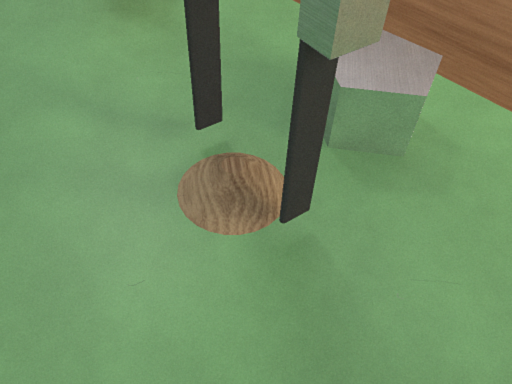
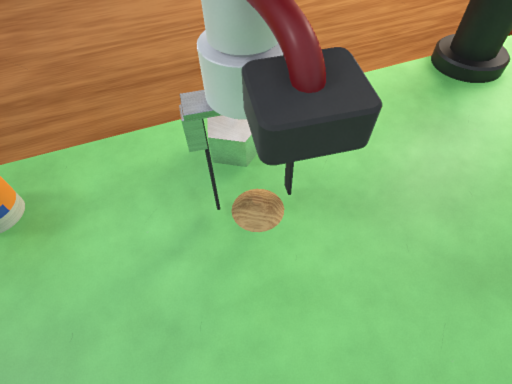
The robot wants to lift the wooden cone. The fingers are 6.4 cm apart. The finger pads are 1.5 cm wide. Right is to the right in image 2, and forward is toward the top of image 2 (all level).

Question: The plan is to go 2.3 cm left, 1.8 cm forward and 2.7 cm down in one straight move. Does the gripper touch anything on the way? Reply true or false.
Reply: true
